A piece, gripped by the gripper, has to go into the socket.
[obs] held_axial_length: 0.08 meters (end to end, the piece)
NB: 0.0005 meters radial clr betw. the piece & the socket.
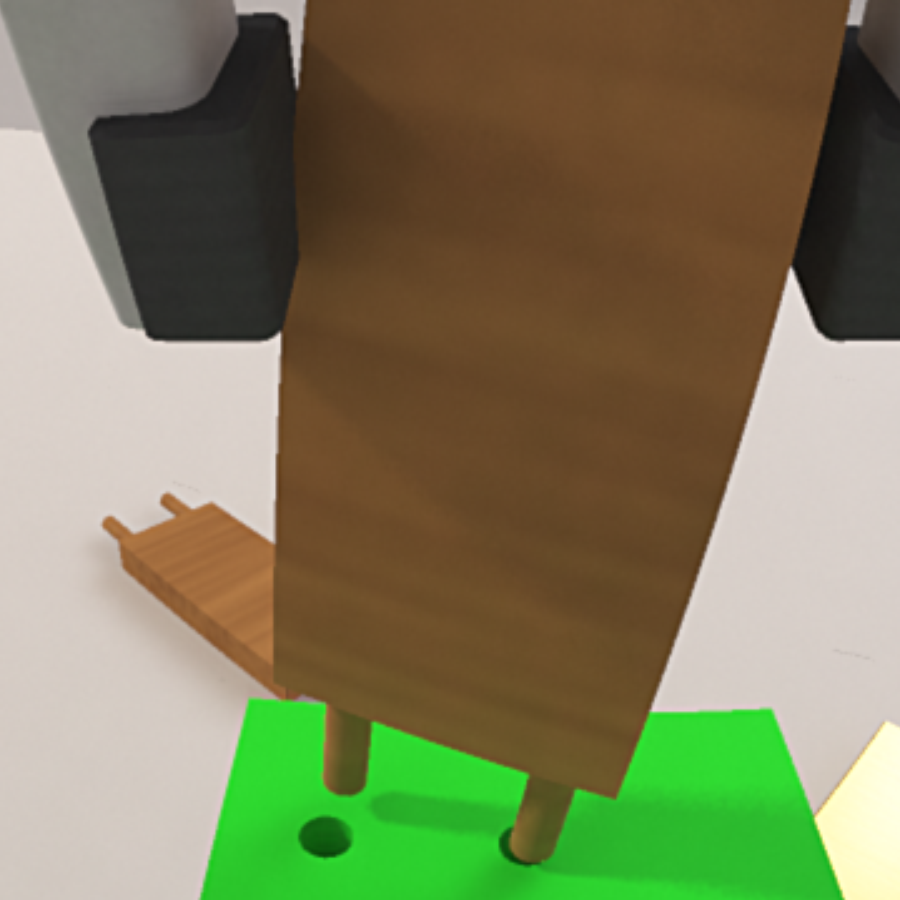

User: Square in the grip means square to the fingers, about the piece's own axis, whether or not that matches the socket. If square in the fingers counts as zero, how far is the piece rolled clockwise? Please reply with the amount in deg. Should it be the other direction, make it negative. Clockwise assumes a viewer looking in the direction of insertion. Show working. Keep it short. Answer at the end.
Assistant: Across its leading end, its midline runs from (325, 775) to (552, 854)
Square in the fingers, that would run from (314, 803) to (556, 824)
So it's rolled about 18° clockwise
Answer: 18

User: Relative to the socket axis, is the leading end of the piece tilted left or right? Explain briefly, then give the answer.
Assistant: Leading end at (436, 816)
50 mm back along its center line: (523, 322)
If it were straight, that would be at (467, 300)
The difference has a component of 56.2 px right
At about 15.83 px/mm, that's 56.2 / 15.83 = 3.6 mm
Its upper end leans asin(3.6 / 50) = 4° that way, so its leading end points left
Answer: Left

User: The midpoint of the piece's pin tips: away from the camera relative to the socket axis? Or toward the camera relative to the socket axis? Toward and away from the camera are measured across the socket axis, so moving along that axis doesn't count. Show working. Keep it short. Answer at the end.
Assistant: Leading end at (436, 816), socket at (426, 842)
Gap along the axis ≈ 1.8 mm
Pushed straight in, it lands at (435, 828)
Its miss has a component of 14.4 px away from the camera
Scale that way ≈ 8.08 px/mm
Offset = 14.4 / 8.08 = 1.8 mm
Answer: Away

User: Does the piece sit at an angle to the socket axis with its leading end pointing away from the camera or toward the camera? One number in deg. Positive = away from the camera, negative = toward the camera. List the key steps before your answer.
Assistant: Leading end at (436, 816)
50 mm back along its center line: (523, 322)
If it were straight, that would be at (467, 300)
The difference has a component of 16.1 px toward the camera
At about 5.28 px/mm, that's 16.1 / 5.28 = 3.0 mm
Its upper end leans asin(3.0 / 50) = 3° that way, so its leading end points away from the camera
Answer: 3

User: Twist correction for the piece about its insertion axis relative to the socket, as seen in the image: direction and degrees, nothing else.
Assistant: counterclockwise 19°

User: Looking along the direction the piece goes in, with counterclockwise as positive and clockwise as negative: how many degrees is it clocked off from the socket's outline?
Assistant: -19°

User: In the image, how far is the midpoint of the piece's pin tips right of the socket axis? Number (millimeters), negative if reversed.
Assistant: 0.8
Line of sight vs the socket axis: 38°
